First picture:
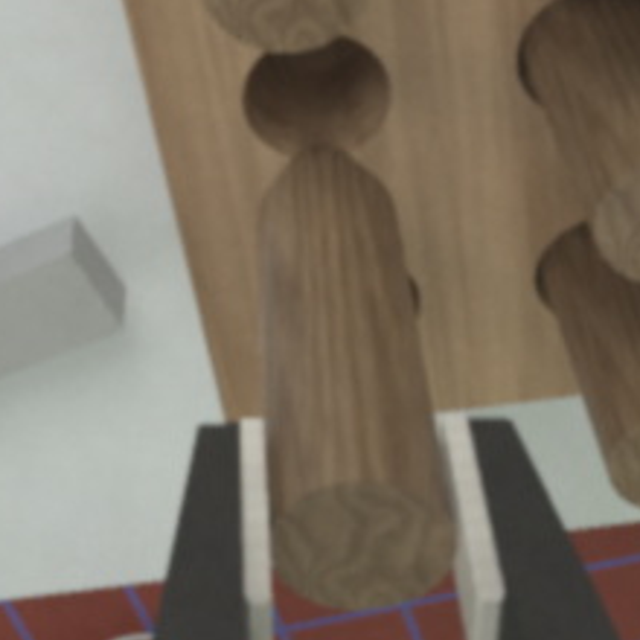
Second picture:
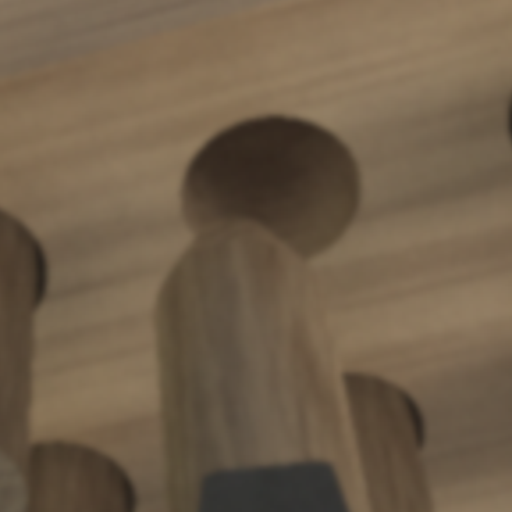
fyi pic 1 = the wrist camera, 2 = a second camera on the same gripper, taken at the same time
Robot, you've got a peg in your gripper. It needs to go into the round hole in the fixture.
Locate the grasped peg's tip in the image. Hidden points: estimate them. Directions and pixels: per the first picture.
(321, 173)
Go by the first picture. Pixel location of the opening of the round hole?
(316, 97)
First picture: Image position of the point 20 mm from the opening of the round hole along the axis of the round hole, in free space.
(327, 182)
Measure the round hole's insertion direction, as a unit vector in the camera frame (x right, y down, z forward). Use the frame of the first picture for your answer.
[0.04, -0.52, 0.85]
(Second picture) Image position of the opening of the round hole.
(270, 194)
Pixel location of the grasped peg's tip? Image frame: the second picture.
(232, 253)
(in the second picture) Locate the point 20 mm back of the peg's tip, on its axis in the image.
(248, 373)
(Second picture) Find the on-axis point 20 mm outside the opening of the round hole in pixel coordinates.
(290, 302)
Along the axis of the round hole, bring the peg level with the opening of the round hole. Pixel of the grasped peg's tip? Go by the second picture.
(224, 199)
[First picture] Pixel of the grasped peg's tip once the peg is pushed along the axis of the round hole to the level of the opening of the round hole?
(315, 130)
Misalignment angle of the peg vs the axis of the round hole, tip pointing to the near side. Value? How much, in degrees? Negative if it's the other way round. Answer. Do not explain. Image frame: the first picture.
0
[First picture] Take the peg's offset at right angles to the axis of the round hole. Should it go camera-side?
Yes.
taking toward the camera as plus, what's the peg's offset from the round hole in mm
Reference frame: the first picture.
-5.0 mm
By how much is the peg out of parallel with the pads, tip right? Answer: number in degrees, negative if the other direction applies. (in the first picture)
0
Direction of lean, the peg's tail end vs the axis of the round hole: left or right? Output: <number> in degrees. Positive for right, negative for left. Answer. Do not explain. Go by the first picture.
0
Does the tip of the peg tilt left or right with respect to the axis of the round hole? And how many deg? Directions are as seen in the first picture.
0°
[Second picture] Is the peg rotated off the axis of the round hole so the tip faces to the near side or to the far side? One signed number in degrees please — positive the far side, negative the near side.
0
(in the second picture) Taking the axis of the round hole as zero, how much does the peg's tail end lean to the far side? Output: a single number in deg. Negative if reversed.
0
